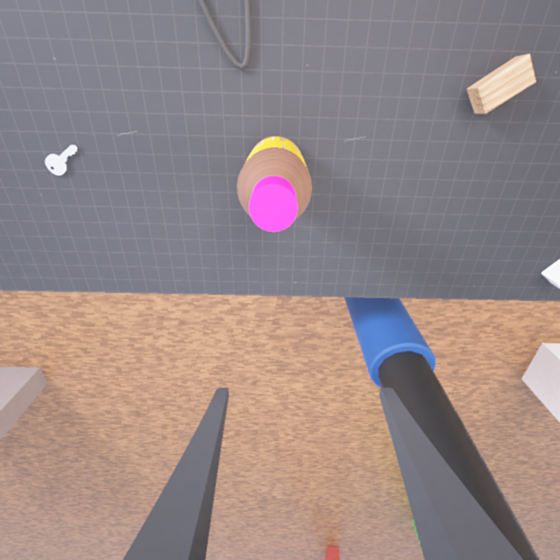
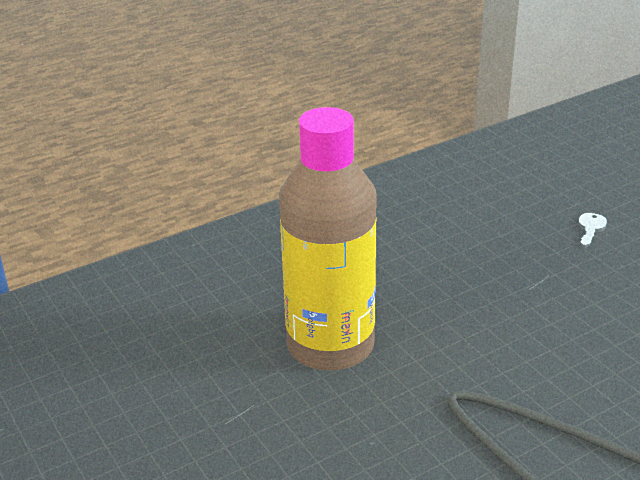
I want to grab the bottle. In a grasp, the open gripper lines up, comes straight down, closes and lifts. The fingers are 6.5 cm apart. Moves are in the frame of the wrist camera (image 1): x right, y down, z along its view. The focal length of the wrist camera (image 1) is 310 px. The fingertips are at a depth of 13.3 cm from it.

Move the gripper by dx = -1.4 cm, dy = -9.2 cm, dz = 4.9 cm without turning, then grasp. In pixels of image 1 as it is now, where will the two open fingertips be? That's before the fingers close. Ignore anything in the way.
(218, 205) and (328, 205)

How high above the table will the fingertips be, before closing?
14.6 cm

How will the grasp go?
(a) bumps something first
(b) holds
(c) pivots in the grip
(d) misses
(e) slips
b

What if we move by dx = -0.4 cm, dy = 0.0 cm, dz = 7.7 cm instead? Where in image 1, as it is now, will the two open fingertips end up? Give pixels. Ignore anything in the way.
(241, 350) and (337, 349)

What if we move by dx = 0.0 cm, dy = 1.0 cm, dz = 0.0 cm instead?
(228, 413) and (379, 413)

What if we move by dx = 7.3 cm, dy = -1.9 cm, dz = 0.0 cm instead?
(397, 346) and (548, 345)
